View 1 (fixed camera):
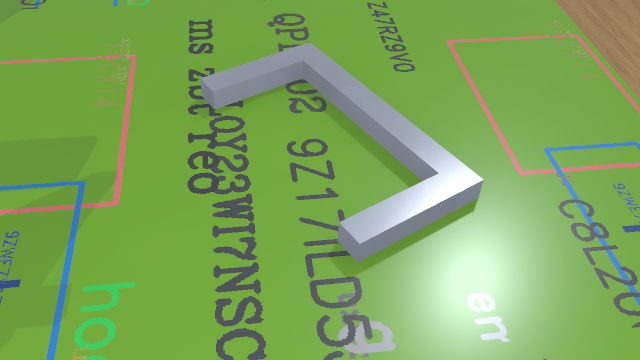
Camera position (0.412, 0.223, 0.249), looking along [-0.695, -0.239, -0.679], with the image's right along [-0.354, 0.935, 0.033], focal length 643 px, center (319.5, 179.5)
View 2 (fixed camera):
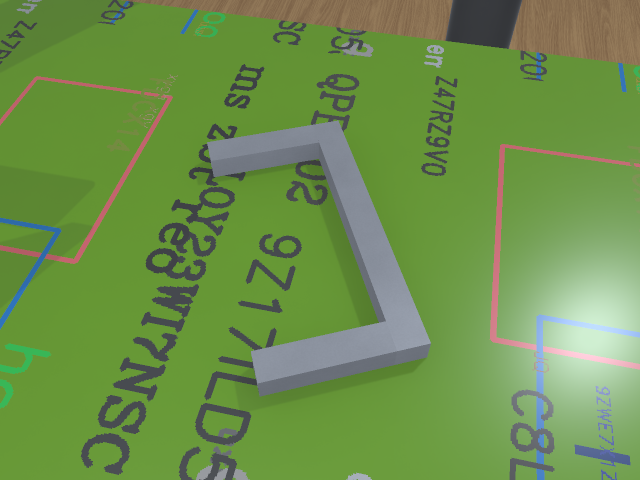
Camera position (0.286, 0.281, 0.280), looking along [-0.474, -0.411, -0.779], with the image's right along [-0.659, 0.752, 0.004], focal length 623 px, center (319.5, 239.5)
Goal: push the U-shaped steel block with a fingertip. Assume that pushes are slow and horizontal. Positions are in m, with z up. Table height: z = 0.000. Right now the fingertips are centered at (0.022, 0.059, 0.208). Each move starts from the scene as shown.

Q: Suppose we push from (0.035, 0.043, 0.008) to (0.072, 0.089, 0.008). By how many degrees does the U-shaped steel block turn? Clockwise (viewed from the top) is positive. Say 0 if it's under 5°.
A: 0

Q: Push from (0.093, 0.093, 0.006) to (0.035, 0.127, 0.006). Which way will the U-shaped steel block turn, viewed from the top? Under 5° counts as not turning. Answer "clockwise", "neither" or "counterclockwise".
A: clockwise

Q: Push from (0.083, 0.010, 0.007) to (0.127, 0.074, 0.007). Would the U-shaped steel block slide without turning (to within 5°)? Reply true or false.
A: false

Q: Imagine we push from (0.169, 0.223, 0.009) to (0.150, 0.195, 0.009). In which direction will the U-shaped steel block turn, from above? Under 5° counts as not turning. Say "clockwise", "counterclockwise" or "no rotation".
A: no rotation

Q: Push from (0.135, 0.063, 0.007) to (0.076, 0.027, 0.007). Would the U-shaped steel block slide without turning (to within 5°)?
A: No

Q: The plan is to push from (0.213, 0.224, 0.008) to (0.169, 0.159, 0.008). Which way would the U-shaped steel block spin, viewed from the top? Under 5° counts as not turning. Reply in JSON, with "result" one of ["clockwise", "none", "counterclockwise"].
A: {"result": "clockwise"}

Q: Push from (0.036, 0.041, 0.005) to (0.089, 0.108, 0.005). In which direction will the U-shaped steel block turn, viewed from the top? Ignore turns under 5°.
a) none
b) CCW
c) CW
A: a

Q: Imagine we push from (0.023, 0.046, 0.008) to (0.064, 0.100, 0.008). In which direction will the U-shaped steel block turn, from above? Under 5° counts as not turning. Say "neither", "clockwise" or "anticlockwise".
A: neither
